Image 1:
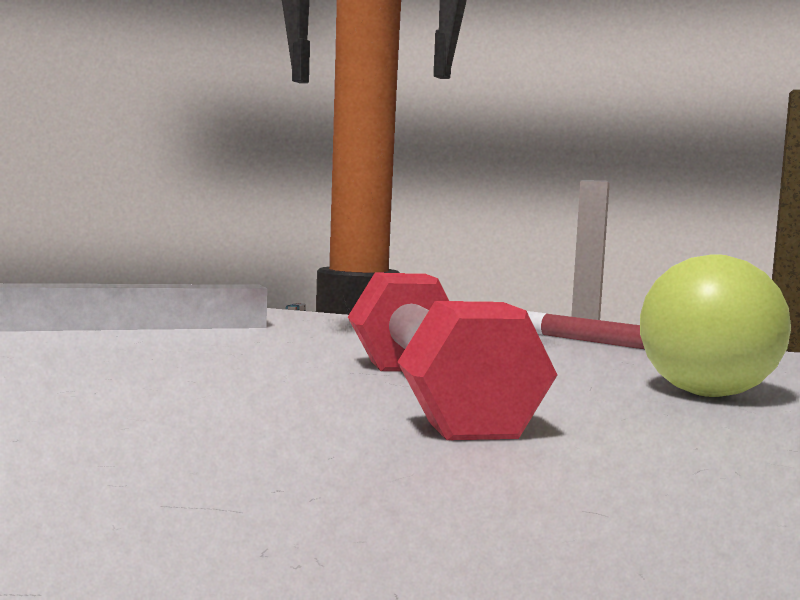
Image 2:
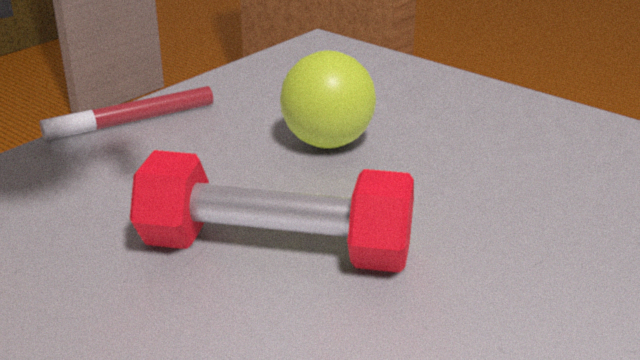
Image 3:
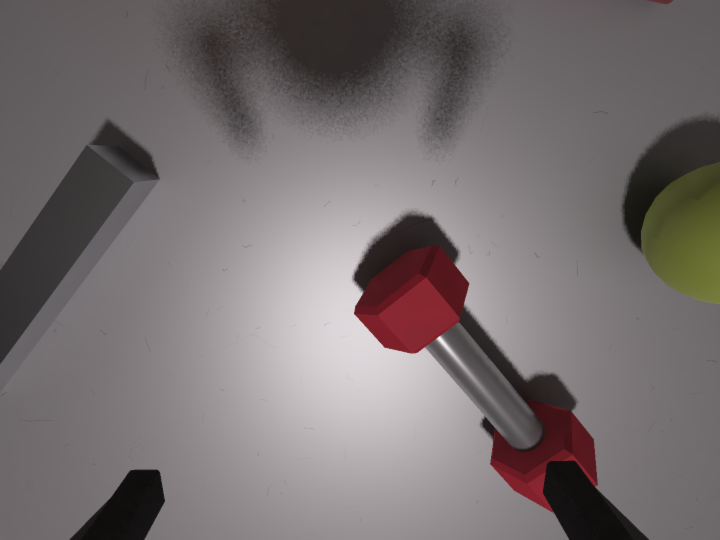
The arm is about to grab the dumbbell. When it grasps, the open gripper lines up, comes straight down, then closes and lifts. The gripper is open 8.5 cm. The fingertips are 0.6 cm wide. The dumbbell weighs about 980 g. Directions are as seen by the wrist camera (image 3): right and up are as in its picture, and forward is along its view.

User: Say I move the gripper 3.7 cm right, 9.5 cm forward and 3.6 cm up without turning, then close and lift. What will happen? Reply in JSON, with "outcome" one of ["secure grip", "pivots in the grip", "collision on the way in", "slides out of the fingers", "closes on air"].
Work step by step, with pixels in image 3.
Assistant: Open fingertips: [344, 295] and [528, 293]
Their height above the table: 5.9 cm
Way in: clear.
Between the pads: nothing. They close 0.8 cm short of it.
Answer: {"outcome": "closes on air"}

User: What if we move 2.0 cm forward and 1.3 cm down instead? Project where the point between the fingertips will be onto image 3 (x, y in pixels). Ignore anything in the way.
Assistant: [356, 491]

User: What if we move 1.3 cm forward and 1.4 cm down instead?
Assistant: [355, 507]

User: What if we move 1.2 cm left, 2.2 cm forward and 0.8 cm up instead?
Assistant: [314, 411]
